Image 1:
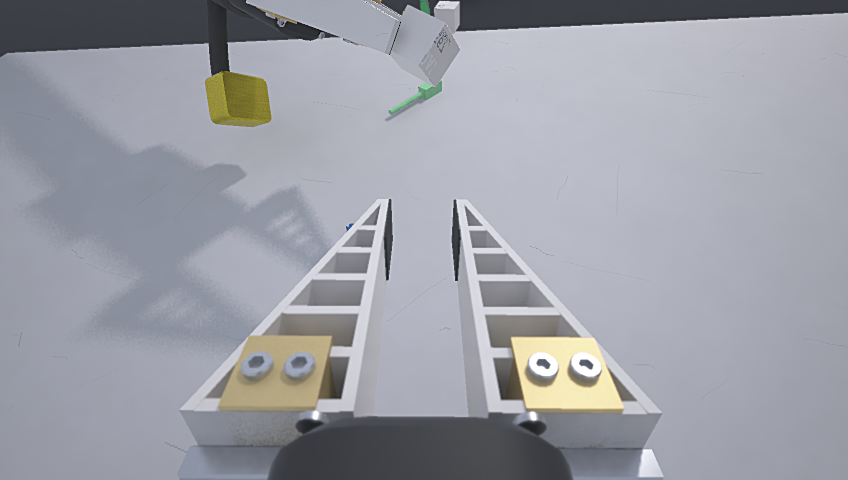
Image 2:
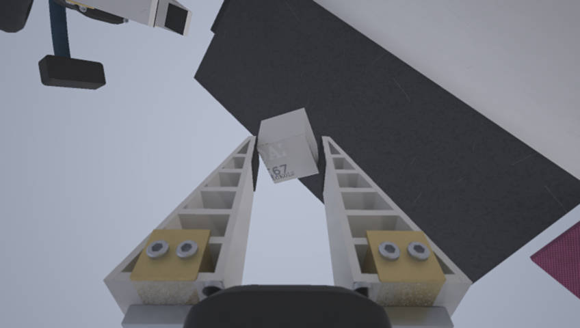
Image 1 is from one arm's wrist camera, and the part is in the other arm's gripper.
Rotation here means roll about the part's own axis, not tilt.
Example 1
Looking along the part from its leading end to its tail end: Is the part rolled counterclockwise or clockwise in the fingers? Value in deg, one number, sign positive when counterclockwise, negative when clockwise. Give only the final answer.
-20
